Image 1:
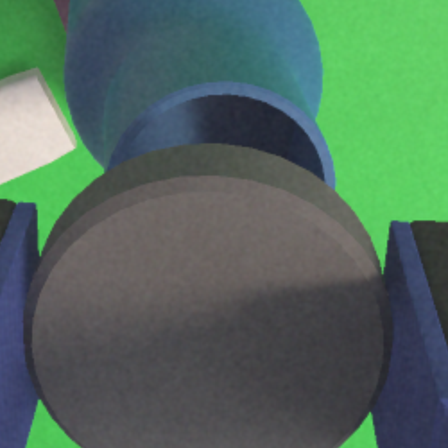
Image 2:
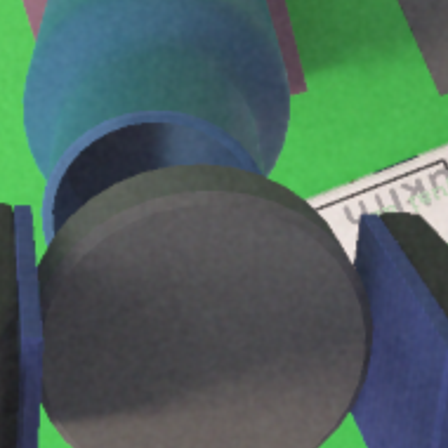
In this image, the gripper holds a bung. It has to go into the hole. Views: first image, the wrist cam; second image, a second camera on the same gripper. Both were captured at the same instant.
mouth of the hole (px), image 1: (221, 195)
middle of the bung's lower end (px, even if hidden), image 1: (214, 232)
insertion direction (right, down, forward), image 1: [-0.13, -0.50, 0.85]
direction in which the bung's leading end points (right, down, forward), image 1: [-0.02, -0.51, 0.86]
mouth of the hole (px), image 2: (154, 219)
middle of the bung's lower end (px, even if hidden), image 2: (170, 252)
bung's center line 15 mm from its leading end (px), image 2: (188, 311)
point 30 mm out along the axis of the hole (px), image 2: (154, 334)
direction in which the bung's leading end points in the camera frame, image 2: [0.05, -0.37, 0.93]
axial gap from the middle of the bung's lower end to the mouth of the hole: 10 mm
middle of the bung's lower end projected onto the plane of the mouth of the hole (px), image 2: (170, 219)
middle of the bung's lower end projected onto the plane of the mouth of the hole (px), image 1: (206, 196)
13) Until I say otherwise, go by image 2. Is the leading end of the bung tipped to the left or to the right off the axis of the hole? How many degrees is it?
left, 6°
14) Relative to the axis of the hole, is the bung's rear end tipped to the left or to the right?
right
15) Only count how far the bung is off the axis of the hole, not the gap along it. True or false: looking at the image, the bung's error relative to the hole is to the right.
True
